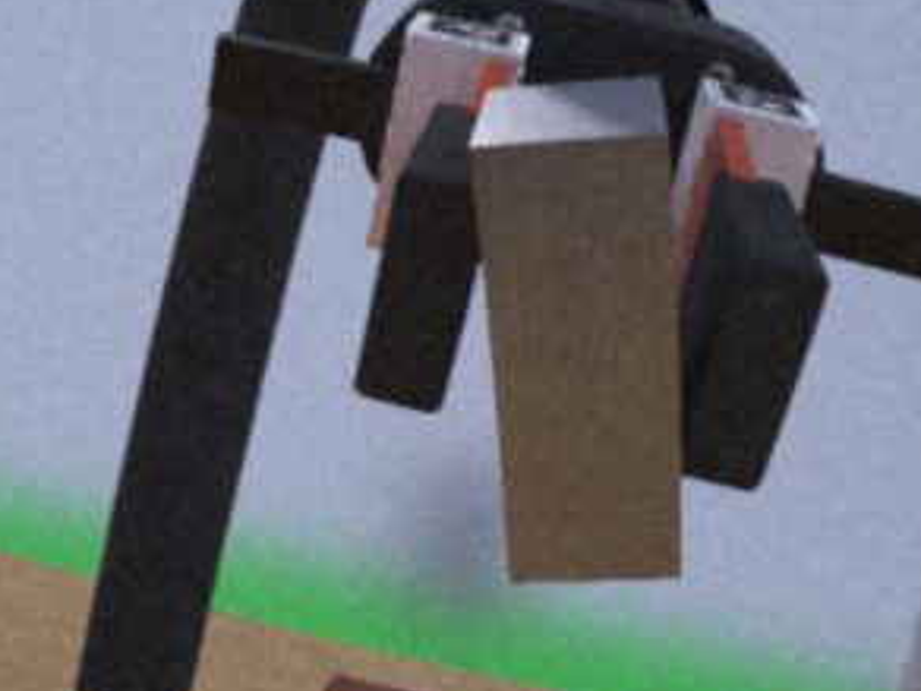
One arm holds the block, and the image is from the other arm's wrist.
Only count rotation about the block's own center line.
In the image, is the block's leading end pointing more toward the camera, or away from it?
toward
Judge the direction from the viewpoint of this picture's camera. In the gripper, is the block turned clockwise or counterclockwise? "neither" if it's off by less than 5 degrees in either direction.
counterclockwise
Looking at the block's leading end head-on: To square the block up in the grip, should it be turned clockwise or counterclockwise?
clockwise
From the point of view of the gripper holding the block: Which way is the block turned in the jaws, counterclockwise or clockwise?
clockwise
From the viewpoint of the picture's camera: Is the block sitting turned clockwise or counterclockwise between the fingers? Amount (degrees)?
counterclockwise, 18 degrees
